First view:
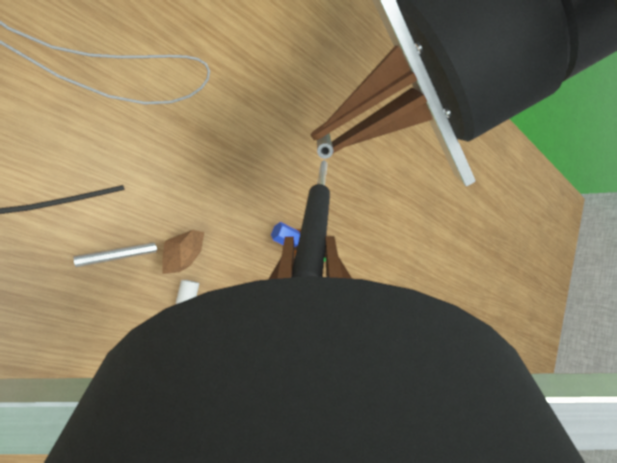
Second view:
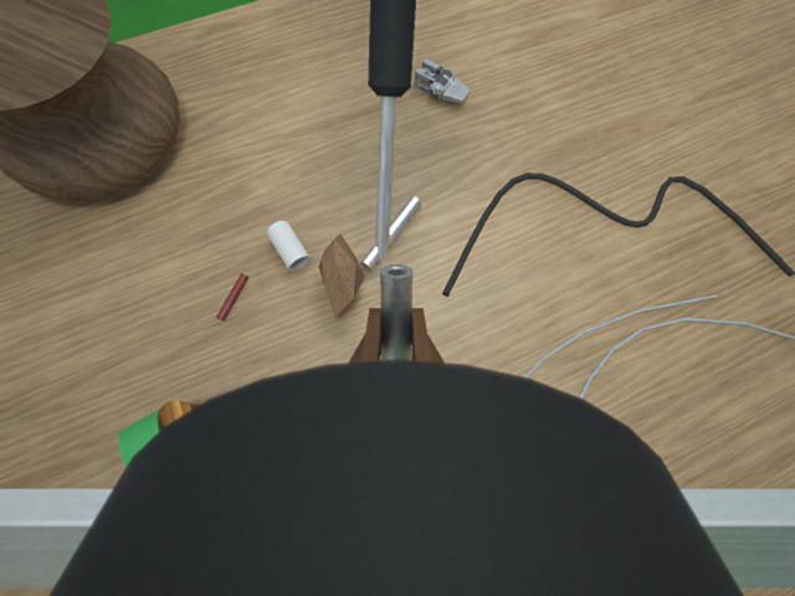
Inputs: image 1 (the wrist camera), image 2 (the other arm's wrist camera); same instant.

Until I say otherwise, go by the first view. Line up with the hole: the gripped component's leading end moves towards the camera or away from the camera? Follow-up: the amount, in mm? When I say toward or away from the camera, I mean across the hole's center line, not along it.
towards, 4.4 mm

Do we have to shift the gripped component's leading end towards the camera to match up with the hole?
yes

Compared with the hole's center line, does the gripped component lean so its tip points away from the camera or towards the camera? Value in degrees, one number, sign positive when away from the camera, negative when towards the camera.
+1

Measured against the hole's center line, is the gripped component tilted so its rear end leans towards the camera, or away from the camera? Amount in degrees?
towards, 1 degree

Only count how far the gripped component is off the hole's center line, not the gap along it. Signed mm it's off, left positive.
0.9 mm

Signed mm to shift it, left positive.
-0.9 mm

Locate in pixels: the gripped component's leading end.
[324, 160]

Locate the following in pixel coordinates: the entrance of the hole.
[325, 151]

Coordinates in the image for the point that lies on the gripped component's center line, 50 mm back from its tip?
[317, 205]

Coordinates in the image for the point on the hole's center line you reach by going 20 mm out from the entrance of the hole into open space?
[327, 165]

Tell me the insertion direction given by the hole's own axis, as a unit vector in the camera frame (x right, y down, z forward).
[0.00, -0.51, 0.86]

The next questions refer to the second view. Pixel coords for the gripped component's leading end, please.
[381, 262]

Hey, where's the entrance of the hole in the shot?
[396, 271]

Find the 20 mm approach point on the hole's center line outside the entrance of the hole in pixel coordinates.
[396, 189]

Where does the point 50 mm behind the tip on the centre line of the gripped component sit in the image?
[391, 30]

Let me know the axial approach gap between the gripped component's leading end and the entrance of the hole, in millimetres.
1.0 mm

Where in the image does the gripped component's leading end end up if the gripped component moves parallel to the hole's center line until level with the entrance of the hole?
[381, 266]

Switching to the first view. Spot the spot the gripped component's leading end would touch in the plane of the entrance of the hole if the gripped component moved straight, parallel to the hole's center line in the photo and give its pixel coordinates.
[324, 159]

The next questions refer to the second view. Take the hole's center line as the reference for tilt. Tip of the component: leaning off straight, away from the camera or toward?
Toward

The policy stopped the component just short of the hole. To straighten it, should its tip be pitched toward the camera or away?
Its tip should be pitched away from the camera.

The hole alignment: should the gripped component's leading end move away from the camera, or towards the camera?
towards

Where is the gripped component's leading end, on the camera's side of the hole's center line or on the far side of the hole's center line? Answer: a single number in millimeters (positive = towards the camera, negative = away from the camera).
-2.7
